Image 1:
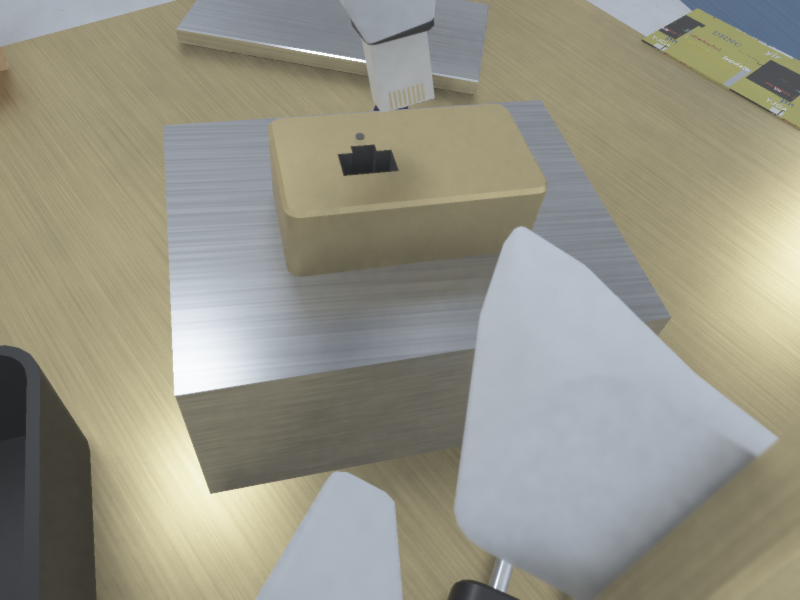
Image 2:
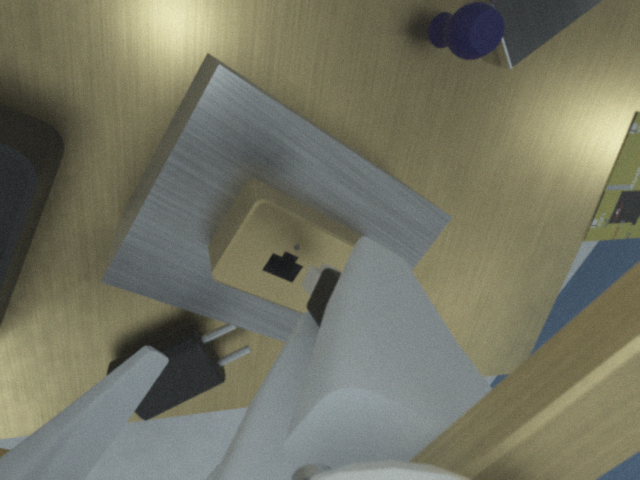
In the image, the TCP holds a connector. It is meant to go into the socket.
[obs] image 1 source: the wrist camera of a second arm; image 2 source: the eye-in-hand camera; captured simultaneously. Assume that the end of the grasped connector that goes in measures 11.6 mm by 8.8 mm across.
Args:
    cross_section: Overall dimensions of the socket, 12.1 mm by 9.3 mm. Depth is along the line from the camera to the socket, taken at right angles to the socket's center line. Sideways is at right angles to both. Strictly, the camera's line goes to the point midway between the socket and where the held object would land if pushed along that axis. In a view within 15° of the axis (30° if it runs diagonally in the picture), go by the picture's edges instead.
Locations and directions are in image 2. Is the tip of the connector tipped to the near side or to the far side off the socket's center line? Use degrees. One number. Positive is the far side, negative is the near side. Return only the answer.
17

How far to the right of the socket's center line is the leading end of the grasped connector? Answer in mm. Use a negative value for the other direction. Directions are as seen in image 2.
9.3

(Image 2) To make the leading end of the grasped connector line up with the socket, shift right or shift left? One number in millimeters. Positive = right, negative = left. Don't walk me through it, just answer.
-9.3

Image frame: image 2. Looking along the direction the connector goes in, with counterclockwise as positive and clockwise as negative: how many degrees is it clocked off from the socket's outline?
4°

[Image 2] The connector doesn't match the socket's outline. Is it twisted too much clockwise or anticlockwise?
anticlockwise

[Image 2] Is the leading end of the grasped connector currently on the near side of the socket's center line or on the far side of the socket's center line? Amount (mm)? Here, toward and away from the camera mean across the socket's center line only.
far side, 3.5 mm

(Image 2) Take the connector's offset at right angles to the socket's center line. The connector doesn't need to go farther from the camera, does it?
No, it doesn't.
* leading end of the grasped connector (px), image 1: (403, 100)
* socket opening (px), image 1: (368, 162)
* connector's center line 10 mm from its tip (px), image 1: (396, 53)
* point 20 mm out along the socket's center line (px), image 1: (374, 81)
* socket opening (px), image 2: (283, 268)
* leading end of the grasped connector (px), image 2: (322, 281)
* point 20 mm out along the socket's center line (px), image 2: (298, 303)
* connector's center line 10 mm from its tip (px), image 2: (330, 290)
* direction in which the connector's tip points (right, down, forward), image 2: [-0.25, -0.17, 0.95]
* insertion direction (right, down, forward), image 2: [-0.30, -0.44, 0.85]
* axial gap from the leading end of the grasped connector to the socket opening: 11.1 mm
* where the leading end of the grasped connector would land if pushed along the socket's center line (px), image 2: (312, 263)
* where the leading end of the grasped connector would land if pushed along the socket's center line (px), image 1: (398, 142)

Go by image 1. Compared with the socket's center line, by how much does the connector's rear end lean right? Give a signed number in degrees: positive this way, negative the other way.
-14

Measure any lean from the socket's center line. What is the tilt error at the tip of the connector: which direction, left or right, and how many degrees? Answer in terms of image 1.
Right, 14°

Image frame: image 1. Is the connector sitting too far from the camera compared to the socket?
Yes
